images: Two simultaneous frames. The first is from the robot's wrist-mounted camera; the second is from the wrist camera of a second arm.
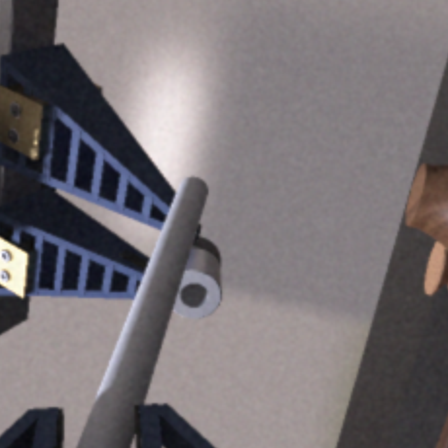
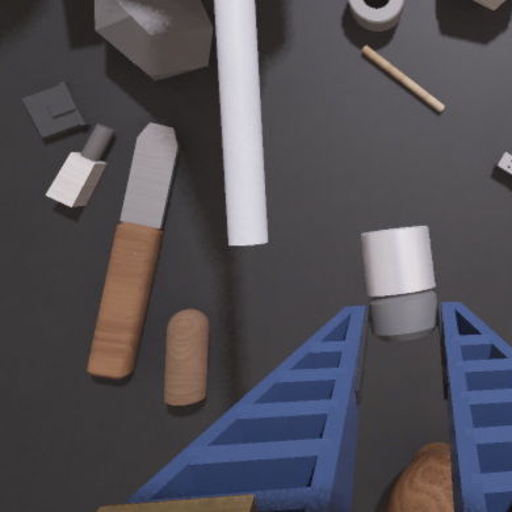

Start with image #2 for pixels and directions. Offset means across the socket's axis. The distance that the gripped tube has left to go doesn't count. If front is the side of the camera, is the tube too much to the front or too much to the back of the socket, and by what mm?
Too much to the front, 1.0 mm.
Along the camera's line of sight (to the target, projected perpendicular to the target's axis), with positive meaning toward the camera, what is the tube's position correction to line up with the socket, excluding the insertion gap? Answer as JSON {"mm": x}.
{"mm": -1.0}
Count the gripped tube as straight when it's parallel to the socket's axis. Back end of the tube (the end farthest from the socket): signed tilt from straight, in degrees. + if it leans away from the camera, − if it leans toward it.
-7°
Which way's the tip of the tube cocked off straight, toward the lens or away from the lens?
Away
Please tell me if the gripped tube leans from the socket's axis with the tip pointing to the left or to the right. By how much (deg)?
Left, 3°
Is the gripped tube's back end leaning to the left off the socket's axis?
No
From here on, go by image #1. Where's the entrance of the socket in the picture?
(194, 295)
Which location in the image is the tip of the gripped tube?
(193, 190)
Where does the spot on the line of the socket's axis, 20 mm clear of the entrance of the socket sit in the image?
(192, 334)
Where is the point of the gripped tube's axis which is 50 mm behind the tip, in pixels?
(157, 294)
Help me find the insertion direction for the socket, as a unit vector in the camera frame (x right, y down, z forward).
[0.02, -0.48, 0.88]
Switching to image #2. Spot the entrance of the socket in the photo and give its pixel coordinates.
(394, 229)
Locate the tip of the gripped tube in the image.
(248, 243)
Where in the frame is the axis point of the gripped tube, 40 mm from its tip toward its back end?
(237, 48)
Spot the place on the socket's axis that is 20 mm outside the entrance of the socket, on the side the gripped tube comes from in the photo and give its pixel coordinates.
(384, 143)
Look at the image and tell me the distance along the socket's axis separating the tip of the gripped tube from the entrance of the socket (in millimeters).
0.6 mm
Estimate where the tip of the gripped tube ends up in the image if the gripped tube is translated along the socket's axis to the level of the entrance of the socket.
(248, 246)
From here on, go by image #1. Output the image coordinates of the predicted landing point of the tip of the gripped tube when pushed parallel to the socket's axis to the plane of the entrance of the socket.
(193, 189)
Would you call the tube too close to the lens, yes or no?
Yes
